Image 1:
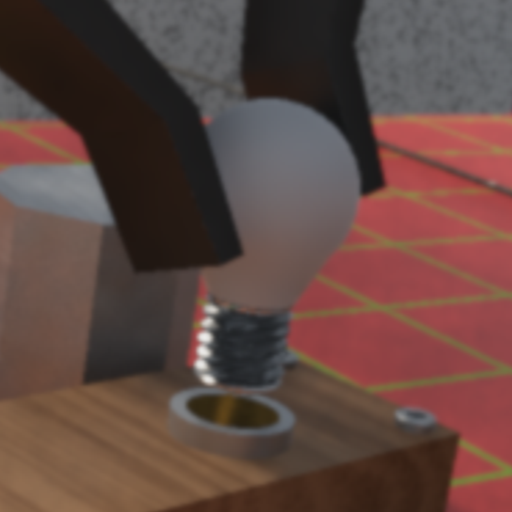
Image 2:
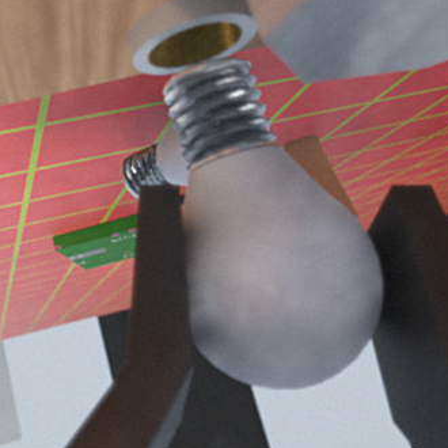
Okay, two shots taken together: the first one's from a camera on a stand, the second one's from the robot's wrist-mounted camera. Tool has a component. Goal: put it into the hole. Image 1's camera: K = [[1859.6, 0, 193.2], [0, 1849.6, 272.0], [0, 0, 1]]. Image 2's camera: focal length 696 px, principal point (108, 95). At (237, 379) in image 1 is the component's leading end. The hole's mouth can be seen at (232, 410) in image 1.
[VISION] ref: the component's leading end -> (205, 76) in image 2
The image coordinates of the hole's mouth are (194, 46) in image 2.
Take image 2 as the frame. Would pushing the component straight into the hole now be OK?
Yes. It's lined up and straight, so guide it straight in.
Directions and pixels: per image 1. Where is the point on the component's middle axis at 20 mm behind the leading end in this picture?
(257, 257)
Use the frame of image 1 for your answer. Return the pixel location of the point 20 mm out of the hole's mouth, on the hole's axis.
(251, 289)
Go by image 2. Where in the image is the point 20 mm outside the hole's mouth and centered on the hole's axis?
(235, 169)
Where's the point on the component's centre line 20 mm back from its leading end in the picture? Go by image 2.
(248, 204)
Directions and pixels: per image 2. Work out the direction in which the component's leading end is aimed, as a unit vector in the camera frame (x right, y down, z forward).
[-0.26, -0.91, 0.34]
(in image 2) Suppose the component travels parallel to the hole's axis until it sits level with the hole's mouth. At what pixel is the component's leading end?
(195, 46)
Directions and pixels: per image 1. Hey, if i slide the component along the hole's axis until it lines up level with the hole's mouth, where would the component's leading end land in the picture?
(232, 410)
